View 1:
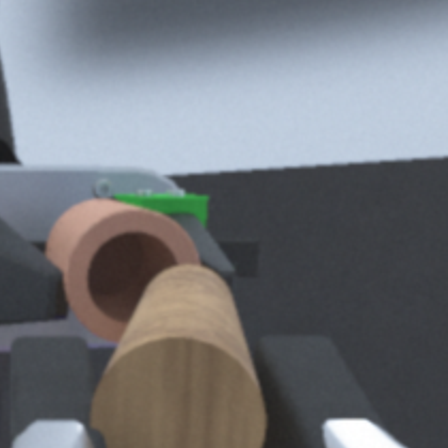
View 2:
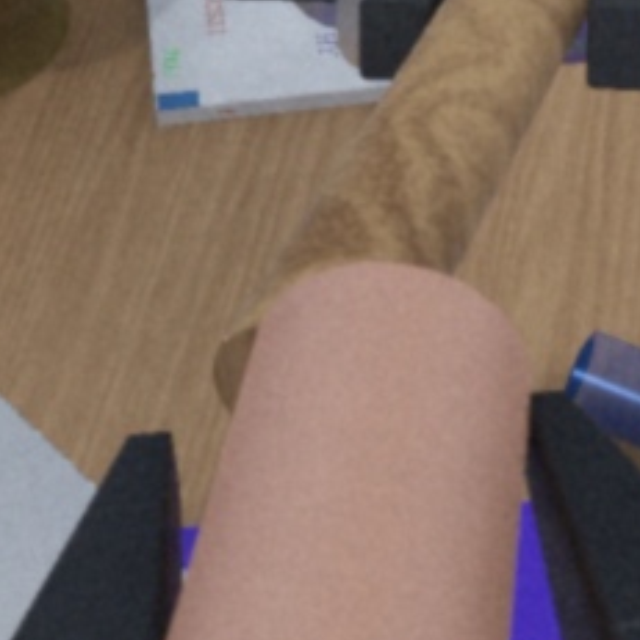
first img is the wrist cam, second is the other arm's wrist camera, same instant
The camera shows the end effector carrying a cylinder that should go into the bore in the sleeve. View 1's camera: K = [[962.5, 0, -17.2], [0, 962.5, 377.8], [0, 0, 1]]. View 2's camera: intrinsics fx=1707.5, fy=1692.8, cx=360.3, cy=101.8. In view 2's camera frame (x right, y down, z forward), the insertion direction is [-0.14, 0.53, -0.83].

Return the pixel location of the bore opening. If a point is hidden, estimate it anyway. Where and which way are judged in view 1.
(133, 278)
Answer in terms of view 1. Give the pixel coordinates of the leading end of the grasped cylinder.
(186, 310)
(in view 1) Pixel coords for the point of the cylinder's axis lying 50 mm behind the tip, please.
(182, 359)
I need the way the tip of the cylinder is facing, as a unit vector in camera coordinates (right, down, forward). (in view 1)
[0.21, -0.19, 0.96]
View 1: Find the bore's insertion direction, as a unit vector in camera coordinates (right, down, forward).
[0.00, -0.22, 0.98]
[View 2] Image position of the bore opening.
(392, 369)
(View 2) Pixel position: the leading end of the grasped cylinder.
(293, 395)
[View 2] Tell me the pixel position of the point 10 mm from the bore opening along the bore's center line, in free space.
(405, 296)
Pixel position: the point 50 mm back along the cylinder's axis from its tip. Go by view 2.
(462, 102)
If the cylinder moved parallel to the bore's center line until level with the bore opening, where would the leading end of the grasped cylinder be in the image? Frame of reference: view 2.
(289, 409)
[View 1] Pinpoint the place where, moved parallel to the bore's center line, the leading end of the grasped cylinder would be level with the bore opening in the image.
(184, 308)
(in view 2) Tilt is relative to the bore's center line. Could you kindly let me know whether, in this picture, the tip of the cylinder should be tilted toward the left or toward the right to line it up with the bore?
The tip should be tilted toward the right.
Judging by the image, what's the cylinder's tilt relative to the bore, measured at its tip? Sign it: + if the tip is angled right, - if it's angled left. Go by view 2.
-12.0°
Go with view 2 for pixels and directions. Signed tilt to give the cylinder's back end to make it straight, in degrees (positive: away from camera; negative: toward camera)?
+3.8°
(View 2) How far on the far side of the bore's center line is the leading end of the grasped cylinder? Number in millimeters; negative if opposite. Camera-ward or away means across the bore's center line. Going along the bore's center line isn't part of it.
7
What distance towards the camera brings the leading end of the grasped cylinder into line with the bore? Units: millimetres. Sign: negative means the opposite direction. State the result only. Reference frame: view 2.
7
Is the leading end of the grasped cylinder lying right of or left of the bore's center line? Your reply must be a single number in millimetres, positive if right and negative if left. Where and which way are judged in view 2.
-8
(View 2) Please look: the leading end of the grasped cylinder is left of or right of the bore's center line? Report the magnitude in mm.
Left, 8 mm
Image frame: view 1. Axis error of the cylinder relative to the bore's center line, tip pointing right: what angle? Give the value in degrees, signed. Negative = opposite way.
12.5
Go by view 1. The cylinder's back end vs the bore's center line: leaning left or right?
Left
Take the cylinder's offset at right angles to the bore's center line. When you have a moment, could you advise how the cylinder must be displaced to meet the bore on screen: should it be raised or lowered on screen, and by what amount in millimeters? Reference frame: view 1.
Raised, 5 mm
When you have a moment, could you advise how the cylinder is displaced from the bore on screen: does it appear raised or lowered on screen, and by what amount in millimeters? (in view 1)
Lowered, 5 mm
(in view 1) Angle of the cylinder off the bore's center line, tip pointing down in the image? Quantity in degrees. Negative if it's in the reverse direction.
1.1
